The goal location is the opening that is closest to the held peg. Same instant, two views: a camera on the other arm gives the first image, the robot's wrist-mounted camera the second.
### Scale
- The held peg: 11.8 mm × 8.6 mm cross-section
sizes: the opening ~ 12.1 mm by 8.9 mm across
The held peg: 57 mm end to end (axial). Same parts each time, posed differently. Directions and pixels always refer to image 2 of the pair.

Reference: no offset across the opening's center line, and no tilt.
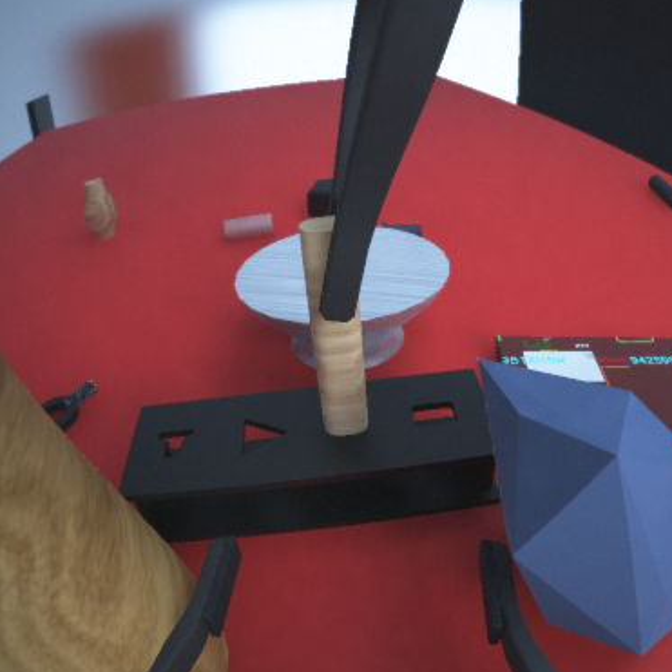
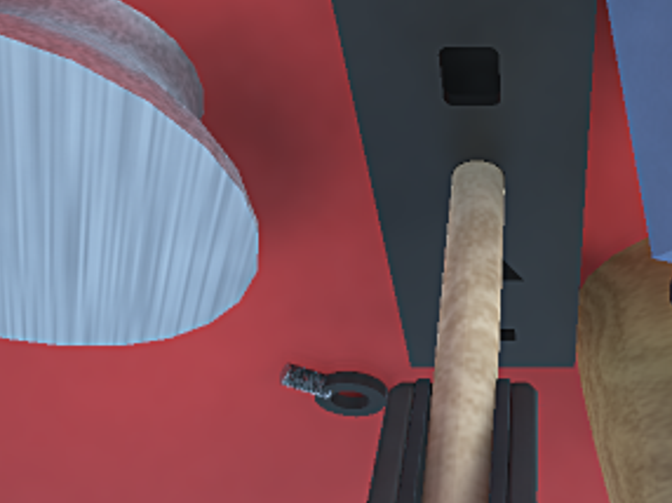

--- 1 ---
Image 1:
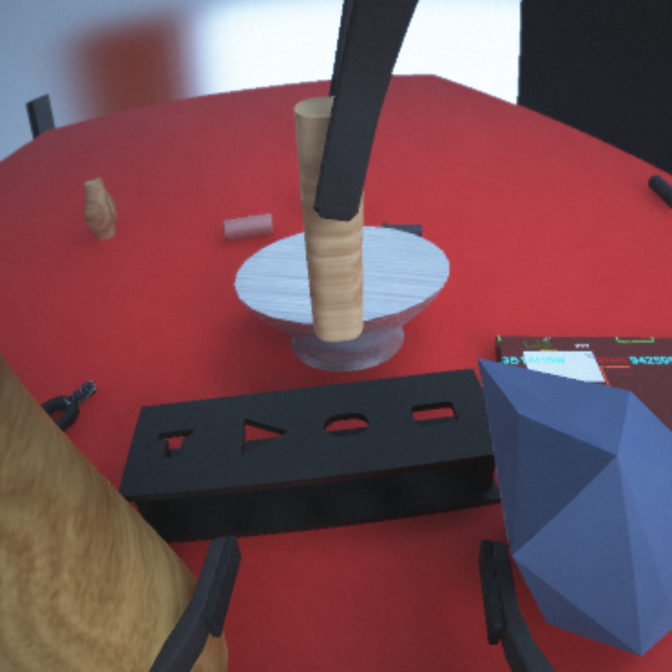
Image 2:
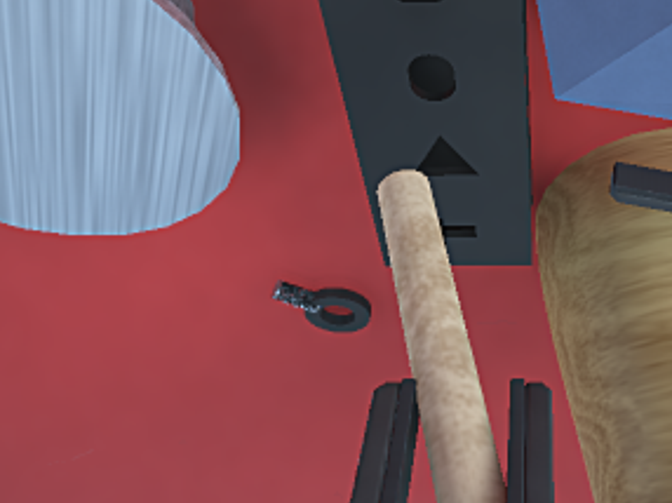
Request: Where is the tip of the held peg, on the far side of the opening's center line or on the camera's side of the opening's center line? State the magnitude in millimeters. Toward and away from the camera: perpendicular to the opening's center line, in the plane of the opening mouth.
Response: 0 mm
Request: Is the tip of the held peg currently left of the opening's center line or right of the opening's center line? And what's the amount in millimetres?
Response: left, 2 mm
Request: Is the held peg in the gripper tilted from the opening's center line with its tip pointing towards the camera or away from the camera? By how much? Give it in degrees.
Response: away, 5°

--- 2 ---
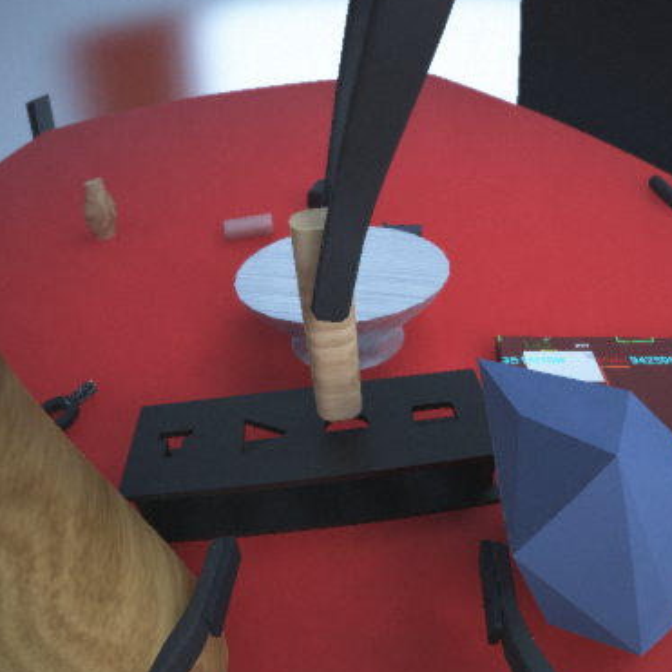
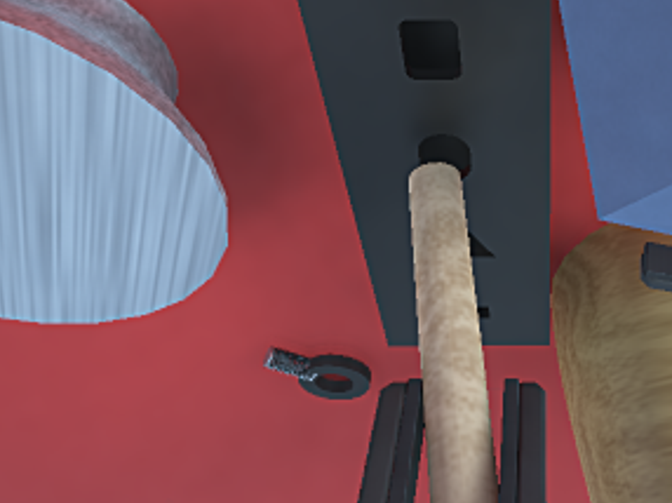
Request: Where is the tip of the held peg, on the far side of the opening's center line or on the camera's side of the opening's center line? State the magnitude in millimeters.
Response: far side, 1 mm
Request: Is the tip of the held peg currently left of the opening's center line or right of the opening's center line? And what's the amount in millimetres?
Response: left, 1 mm

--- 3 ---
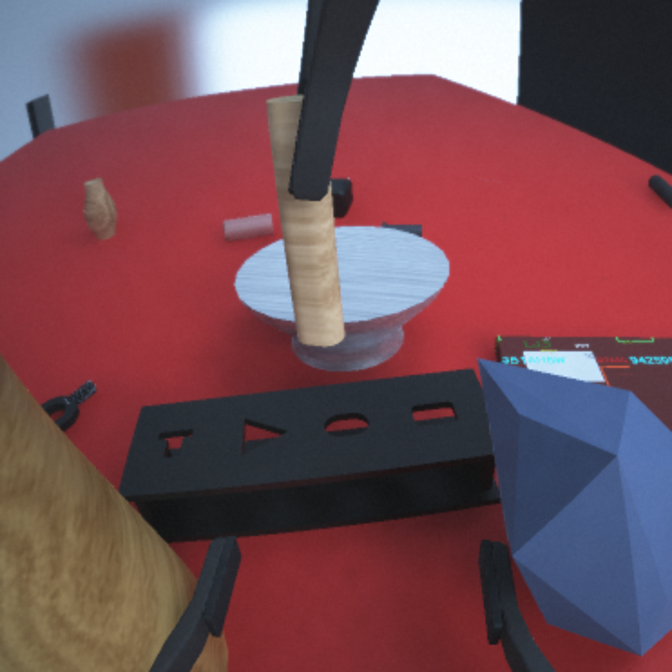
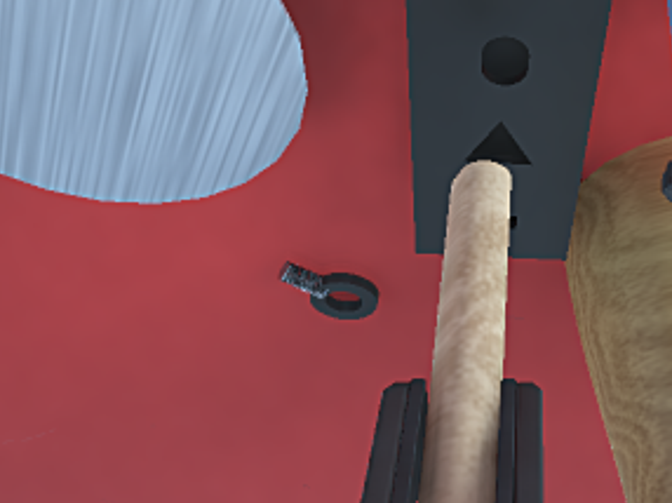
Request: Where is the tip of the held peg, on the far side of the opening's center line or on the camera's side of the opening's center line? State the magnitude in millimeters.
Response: far side, 4 mm
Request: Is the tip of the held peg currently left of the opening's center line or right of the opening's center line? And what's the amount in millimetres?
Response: left, 3 mm
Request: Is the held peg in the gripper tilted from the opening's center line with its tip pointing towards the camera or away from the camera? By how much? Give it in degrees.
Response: towards, 1°

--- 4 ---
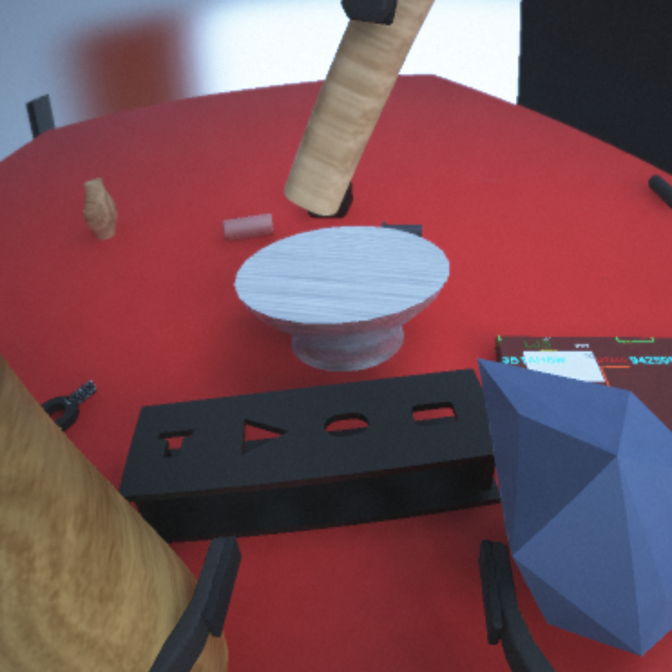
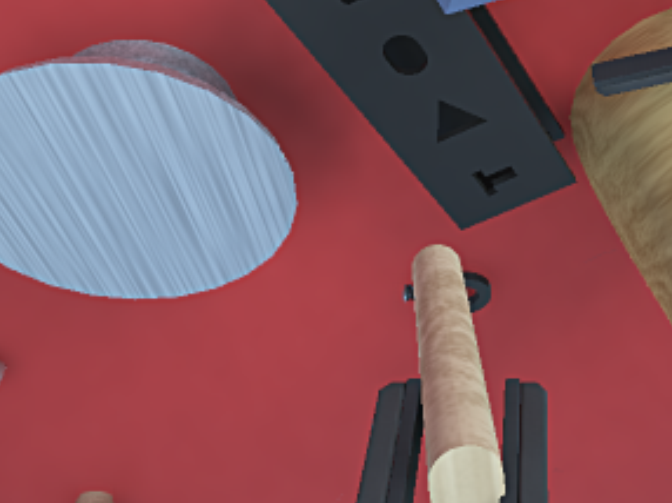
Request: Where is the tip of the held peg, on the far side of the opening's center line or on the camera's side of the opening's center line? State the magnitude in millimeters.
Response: far side, 1 mm
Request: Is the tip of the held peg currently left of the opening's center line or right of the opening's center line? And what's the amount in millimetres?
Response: right, 4 mm
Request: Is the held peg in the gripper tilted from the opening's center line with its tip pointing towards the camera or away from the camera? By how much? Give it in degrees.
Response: away, 26°
